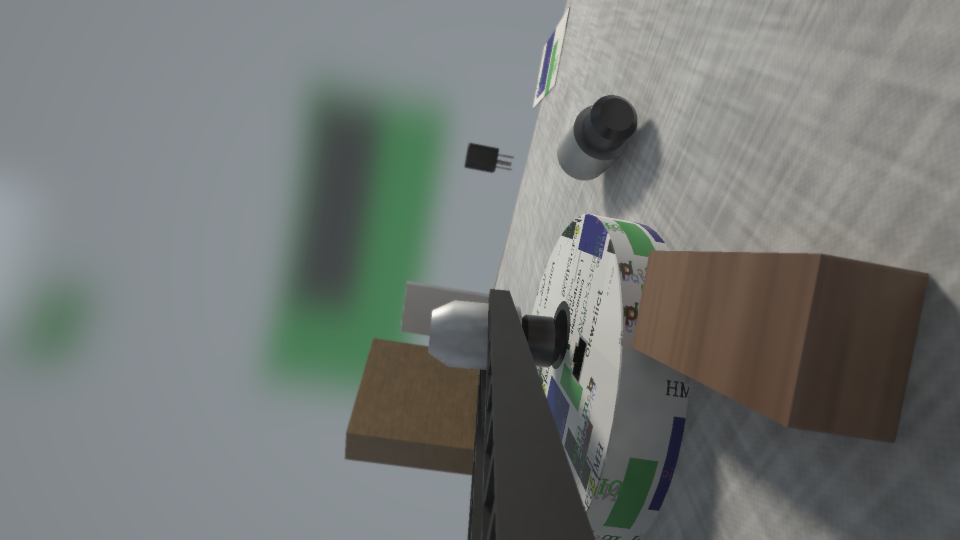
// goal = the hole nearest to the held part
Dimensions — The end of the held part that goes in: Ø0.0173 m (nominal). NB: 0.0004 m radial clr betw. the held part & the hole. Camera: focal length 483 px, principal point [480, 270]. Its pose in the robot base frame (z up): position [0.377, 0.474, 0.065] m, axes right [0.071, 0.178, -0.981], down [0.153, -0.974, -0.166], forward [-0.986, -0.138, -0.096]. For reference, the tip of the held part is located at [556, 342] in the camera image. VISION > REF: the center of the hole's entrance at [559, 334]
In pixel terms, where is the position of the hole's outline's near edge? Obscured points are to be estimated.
[566, 335]
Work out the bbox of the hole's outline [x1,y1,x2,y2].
[551, 309, 567, 360]
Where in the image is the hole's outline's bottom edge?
[555, 360]
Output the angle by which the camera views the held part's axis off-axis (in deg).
77°
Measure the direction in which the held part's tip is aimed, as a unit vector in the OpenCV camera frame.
[0.99, 0.10, 0.05]
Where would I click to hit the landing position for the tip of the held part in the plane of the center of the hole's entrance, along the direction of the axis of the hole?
[561, 343]
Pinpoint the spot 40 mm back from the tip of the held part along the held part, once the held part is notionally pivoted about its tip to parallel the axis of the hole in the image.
[441, 324]
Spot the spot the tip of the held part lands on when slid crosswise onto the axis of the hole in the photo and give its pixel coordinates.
[554, 333]
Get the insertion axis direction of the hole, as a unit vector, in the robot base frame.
[0.00, 0.00, -1.00]
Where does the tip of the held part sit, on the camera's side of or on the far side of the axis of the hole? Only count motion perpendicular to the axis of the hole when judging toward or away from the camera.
camera's side
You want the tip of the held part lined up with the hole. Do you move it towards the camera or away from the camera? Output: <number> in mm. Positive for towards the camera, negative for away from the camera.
-4.0
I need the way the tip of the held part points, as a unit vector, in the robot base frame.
[0.03, 0.07, -1.00]
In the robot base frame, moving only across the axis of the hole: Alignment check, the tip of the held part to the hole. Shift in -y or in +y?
+y
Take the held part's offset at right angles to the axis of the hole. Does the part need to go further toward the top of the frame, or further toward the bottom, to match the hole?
Further toward the top
